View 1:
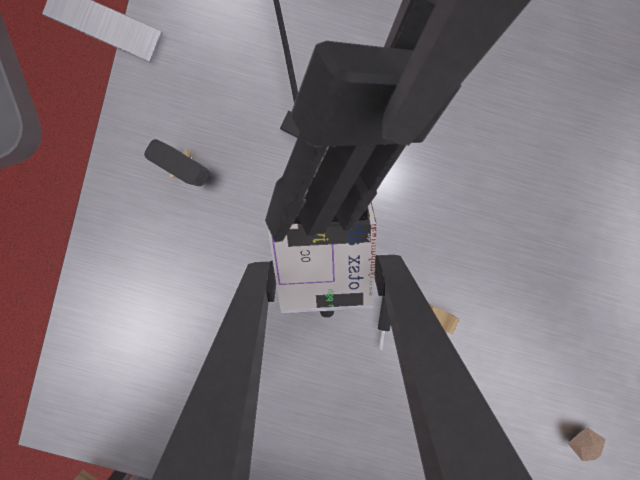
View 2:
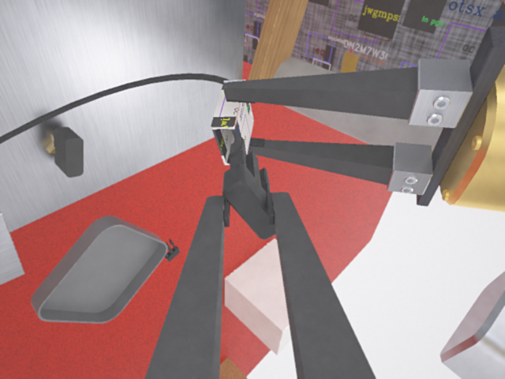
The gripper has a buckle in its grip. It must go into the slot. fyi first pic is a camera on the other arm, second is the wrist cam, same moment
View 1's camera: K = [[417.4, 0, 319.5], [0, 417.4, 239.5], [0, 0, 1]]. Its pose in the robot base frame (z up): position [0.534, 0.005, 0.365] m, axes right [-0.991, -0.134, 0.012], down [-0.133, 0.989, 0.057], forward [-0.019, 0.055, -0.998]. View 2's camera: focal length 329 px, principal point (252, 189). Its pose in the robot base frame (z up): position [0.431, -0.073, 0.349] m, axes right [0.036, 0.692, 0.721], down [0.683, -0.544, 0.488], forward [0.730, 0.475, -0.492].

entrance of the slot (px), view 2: (228, 147)
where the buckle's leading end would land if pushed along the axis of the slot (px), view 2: (250, 151)
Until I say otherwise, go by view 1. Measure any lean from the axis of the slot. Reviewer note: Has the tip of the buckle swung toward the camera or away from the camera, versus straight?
The tip has swung 15.1° away from the camera.
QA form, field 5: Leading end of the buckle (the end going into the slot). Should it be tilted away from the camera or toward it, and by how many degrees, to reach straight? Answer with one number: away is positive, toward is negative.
-15.1°
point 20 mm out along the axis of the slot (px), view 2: (220, 181)
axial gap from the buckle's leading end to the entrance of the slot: 0.38 cm
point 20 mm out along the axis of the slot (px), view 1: (317, 143)
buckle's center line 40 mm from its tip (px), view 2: (252, 207)
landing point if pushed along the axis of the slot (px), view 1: (310, 237)
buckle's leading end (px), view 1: (309, 224)
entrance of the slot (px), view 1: (321, 213)
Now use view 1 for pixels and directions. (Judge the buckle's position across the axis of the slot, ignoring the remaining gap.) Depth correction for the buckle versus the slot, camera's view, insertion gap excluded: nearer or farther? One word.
farther
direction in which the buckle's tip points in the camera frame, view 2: [-0.04, -0.54, 0.84]
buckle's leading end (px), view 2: (249, 158)
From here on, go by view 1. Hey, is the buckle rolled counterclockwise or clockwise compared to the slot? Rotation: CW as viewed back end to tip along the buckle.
counterclockwise
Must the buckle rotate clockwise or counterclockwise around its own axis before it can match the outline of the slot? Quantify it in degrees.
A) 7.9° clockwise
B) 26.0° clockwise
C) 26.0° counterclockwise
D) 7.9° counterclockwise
B
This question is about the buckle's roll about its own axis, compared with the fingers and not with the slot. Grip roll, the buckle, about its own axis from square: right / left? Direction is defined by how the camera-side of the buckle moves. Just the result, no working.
right
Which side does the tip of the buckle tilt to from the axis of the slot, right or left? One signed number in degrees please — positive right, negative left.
-22.0
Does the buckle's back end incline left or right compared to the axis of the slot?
right
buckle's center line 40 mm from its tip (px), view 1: (385, 81)
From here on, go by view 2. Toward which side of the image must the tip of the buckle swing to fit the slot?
Right
